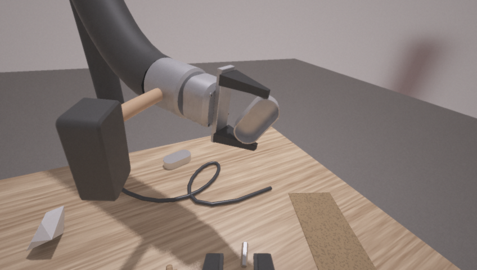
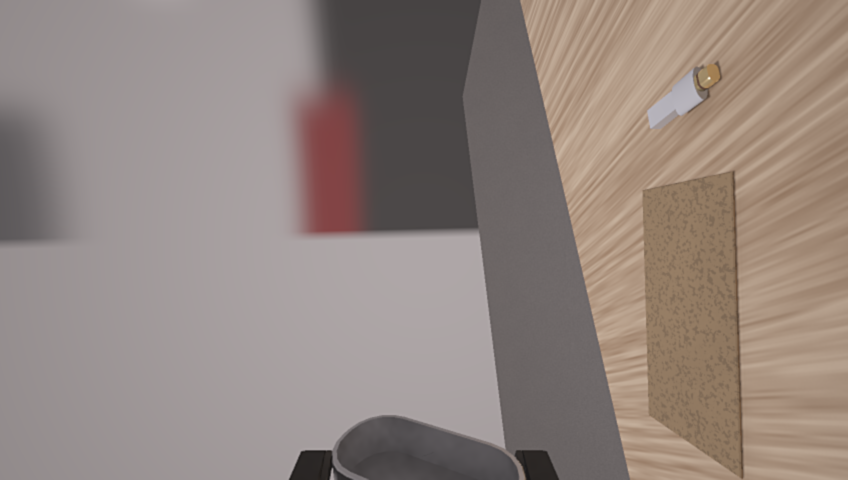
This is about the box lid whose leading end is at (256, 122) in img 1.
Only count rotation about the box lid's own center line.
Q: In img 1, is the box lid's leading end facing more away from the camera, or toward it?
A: toward
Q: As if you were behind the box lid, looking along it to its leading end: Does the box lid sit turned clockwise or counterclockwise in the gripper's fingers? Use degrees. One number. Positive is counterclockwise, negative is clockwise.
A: 30
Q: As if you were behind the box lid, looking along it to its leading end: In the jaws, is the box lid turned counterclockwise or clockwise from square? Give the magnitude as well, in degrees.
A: 30 degrees counterclockwise
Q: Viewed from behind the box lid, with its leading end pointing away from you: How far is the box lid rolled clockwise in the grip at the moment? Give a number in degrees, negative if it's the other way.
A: -30
